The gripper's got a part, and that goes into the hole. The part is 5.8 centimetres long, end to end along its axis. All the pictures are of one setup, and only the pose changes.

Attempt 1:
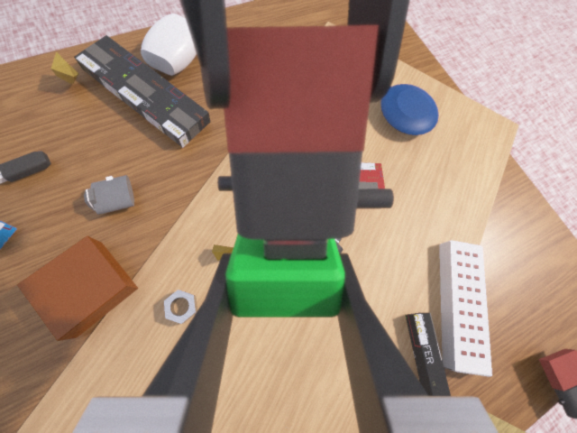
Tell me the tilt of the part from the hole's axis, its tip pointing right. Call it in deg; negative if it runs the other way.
+1

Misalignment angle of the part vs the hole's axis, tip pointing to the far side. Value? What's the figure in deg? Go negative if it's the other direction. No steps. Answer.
0

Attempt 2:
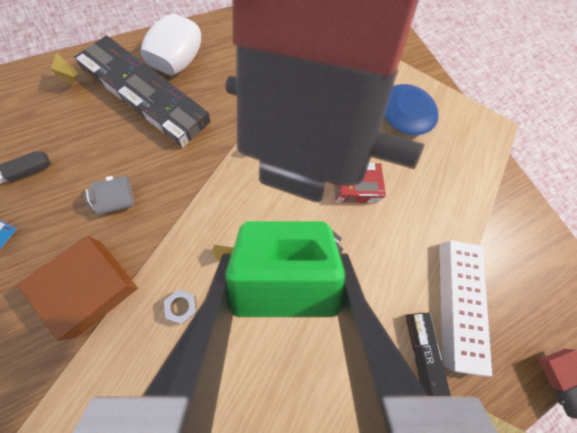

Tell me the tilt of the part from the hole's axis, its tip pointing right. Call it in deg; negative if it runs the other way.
-6

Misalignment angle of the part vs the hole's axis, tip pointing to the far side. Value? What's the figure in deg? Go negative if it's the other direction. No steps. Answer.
+11

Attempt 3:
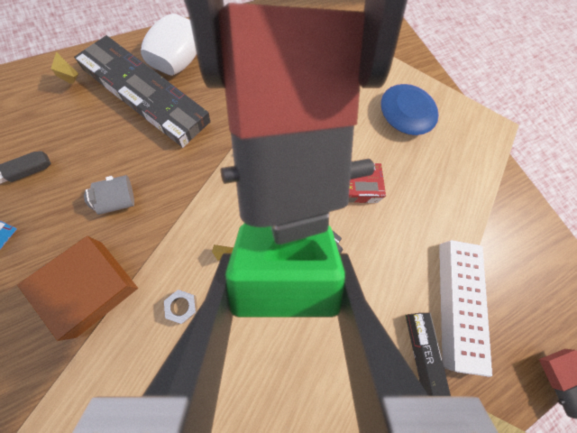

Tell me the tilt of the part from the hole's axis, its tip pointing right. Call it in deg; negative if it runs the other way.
+2

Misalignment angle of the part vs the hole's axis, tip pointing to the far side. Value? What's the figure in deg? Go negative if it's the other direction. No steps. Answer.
0

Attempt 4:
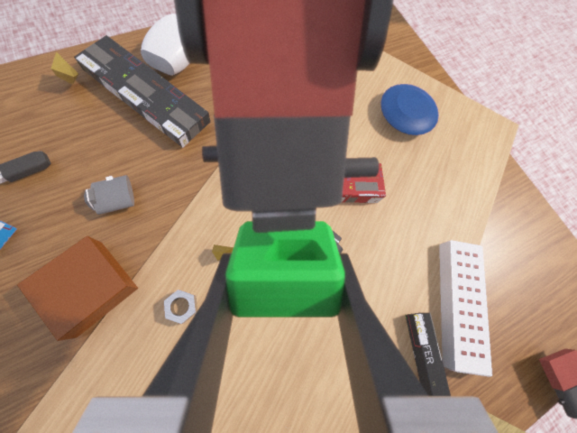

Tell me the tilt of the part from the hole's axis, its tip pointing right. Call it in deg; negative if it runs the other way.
0

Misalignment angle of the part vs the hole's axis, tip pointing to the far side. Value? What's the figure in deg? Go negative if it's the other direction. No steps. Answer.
0

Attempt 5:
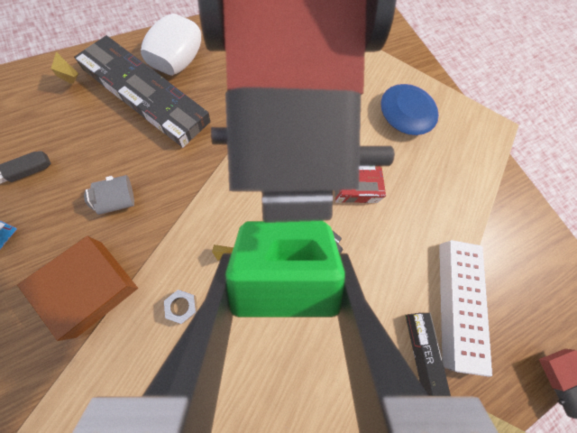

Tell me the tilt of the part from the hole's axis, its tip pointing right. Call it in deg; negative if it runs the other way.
+1

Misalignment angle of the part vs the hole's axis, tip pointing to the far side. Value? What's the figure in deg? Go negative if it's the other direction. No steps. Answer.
-19

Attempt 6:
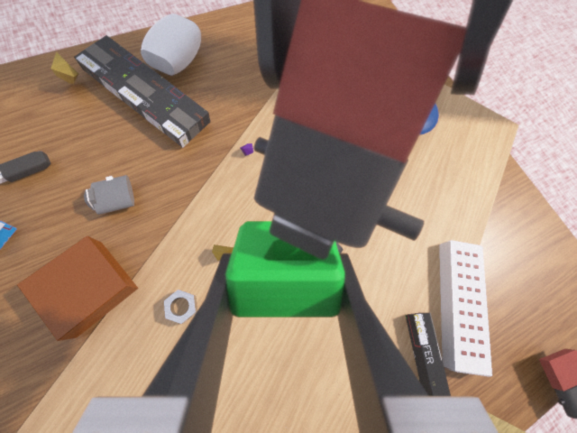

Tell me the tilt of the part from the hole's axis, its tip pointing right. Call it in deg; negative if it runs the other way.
-16

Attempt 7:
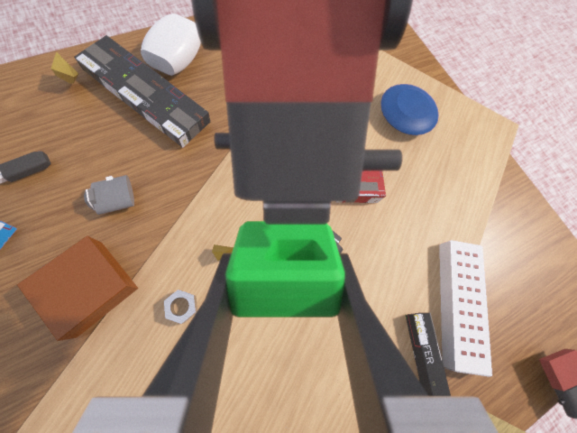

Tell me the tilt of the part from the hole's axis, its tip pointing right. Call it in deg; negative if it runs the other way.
0

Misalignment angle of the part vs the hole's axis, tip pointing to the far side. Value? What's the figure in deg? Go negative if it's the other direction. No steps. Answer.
0

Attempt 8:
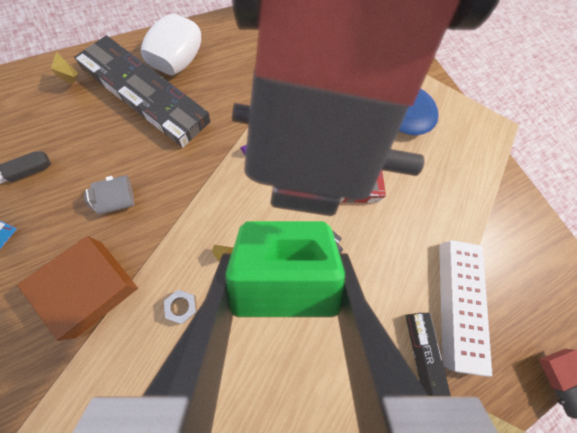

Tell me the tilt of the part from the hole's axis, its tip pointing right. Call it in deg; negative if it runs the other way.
-11

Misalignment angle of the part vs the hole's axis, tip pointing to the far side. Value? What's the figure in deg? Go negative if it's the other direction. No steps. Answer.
+11
